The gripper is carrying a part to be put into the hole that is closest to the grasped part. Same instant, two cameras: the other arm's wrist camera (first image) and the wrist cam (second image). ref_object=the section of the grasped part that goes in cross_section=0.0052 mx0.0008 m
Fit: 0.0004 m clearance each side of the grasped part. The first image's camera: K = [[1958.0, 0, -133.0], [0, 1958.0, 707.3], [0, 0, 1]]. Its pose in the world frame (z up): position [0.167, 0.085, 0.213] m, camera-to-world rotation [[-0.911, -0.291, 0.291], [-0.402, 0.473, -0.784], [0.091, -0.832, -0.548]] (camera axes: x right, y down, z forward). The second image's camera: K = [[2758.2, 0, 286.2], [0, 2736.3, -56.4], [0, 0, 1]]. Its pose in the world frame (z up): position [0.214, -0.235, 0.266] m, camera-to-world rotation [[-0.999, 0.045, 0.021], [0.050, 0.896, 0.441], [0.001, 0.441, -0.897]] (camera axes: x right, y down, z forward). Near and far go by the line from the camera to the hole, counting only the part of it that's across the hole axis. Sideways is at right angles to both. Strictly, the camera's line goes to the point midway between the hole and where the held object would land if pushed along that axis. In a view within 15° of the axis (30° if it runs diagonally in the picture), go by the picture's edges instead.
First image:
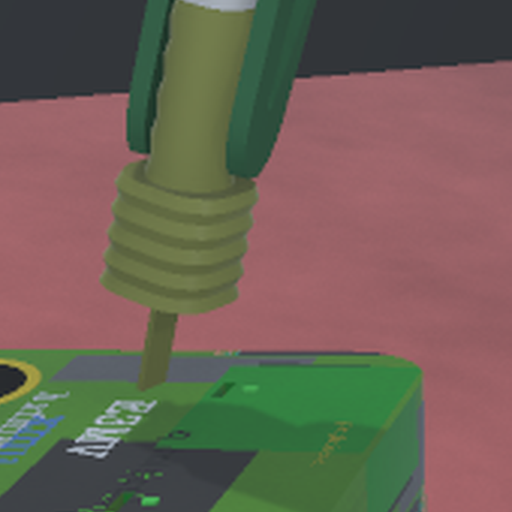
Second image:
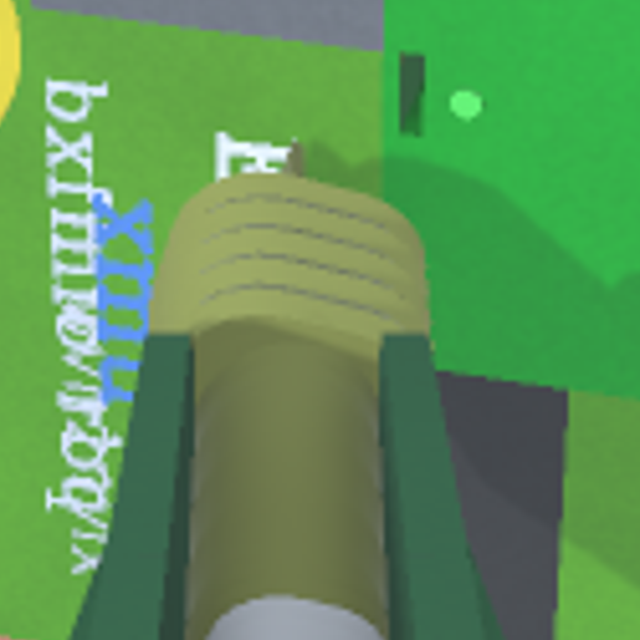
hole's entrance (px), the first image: (223, 390)
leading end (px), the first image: (151, 385)
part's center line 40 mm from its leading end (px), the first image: (209, 67)
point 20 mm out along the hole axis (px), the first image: (213, 235)
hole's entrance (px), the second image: (411, 94)
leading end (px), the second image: (286, 174)
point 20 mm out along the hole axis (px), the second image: (334, 259)
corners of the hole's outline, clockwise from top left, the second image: (400, 51), (424, 54), (422, 136), (398, 133)
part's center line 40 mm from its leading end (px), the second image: (286, 581)
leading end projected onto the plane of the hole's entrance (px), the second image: (296, 156)
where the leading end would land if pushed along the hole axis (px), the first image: (152, 404)

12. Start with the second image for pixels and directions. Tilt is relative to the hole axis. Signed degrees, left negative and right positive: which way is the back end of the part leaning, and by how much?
+14°

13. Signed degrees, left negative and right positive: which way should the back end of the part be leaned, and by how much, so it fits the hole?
-14°

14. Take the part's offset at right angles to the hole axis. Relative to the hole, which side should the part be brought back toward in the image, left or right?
Right

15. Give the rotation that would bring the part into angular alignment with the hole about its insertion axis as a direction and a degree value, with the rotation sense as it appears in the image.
anticlockwise 16 deg

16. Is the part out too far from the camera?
Yes

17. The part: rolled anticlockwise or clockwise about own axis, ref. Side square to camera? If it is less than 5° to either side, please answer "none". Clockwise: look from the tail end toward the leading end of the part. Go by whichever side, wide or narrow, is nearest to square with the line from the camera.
clockwise

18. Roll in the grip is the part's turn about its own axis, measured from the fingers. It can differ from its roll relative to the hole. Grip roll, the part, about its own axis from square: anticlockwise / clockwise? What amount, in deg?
clockwise, 16°
